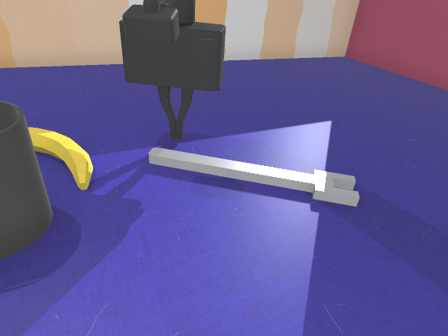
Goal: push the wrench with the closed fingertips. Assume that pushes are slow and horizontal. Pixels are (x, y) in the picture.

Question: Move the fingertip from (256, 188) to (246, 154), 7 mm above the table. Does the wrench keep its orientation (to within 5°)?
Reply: No
